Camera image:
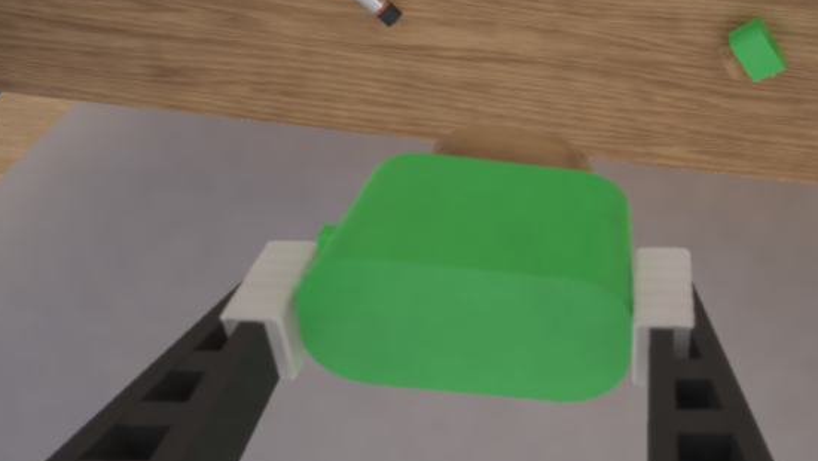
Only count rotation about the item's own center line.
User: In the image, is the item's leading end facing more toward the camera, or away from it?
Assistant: away
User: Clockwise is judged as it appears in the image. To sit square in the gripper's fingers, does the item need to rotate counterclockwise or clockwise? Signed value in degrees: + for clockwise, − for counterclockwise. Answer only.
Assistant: -6
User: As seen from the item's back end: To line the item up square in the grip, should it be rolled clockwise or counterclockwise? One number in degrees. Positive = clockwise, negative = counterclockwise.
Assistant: -6
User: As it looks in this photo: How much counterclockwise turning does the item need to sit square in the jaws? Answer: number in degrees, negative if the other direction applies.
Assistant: +6
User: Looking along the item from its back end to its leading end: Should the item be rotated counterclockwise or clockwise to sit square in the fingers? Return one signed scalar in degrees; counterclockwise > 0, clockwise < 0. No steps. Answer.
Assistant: +6
